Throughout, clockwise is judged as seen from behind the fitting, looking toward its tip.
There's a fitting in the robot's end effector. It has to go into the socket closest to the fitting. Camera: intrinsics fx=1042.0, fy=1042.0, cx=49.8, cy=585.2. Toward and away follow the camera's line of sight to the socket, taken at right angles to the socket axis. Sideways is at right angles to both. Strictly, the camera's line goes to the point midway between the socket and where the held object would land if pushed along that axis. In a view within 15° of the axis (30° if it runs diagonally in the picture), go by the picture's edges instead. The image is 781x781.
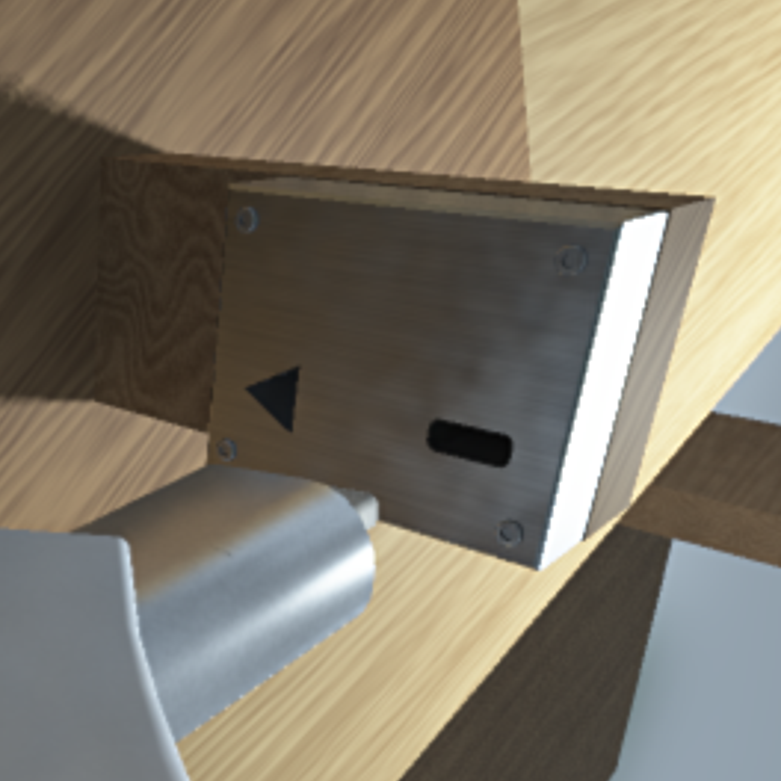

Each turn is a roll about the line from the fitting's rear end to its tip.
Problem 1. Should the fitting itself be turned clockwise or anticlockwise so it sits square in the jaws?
clockwise

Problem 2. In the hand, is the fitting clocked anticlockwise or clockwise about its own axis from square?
anticlockwise
